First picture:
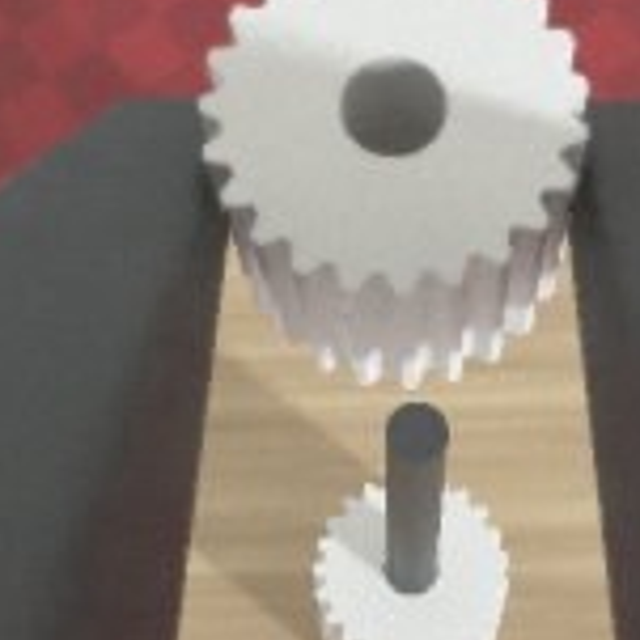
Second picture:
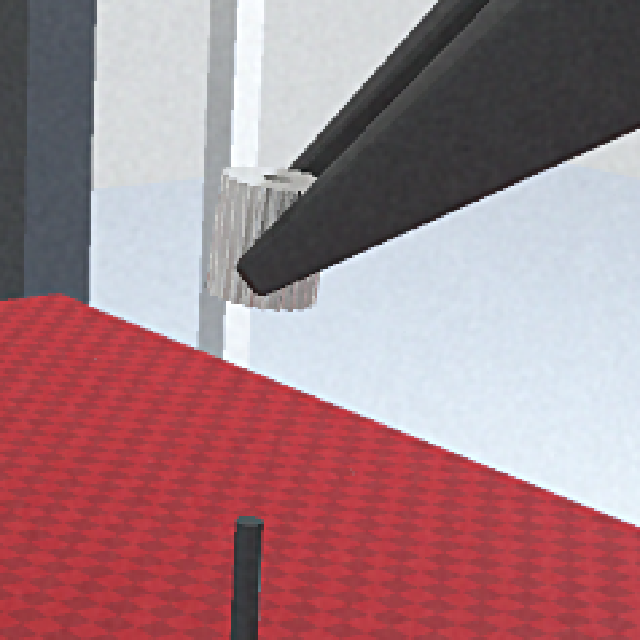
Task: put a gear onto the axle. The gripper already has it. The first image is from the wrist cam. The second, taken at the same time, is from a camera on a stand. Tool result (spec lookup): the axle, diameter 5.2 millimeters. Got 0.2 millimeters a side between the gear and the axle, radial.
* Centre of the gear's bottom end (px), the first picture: (401, 229)
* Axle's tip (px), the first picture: (417, 432)
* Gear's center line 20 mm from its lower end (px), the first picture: (394, 115)
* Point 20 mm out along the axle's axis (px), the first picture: (420, 350)
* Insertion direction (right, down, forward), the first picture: [0.00, 0.44, 0.90]
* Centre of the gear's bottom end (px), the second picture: (261, 295)
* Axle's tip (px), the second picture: (249, 520)
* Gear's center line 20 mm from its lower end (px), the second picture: (276, 186)
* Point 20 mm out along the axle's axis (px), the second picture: (253, 416)
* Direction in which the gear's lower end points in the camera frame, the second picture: [-0.12, 0.96, 0.25]
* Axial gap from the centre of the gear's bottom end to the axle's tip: 43 mm
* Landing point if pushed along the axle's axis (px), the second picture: (251, 523)
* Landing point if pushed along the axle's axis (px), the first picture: (398, 436)
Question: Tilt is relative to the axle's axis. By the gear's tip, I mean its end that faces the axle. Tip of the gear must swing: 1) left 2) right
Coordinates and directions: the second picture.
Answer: 2
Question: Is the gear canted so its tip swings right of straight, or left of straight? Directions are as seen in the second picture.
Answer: Left
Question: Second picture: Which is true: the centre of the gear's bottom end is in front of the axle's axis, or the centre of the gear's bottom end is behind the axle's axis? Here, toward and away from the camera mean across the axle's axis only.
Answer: In front
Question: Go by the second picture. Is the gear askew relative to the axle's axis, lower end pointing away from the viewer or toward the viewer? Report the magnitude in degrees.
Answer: Away, 1.1 degrees
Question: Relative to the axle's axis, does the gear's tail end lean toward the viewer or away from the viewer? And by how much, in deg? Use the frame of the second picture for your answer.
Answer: Toward, 1.1 degrees
